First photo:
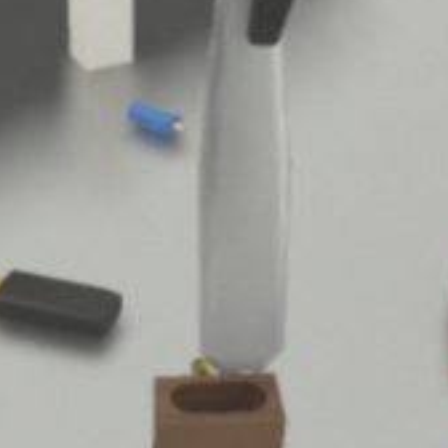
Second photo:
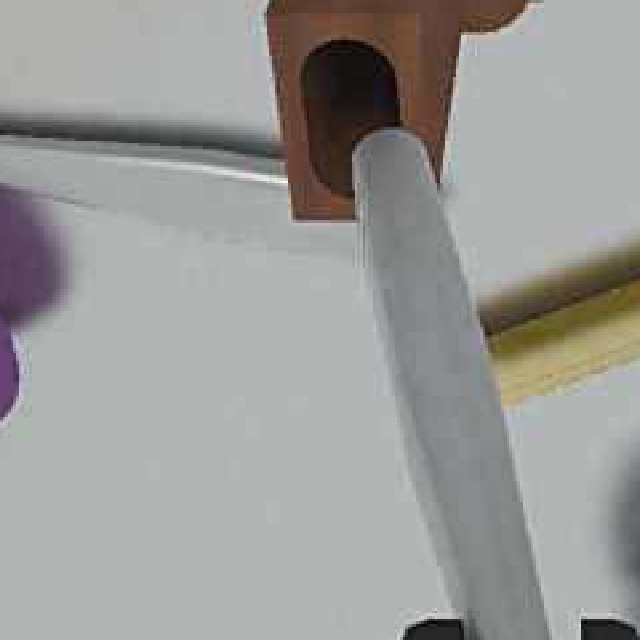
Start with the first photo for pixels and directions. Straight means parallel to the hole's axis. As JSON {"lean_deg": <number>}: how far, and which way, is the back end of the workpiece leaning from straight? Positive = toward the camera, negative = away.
{"lean_deg": -13.1}
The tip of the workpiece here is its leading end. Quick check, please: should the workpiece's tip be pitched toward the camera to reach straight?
No
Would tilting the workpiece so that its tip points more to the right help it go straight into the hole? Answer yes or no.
no
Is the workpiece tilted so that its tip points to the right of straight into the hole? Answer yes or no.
yes
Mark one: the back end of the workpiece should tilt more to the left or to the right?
right
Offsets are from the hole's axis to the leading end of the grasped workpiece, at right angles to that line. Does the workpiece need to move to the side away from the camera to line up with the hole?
No
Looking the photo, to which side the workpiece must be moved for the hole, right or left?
Left
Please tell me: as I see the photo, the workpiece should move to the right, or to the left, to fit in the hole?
To the left
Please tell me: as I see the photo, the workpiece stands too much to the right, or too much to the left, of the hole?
Too much to the right
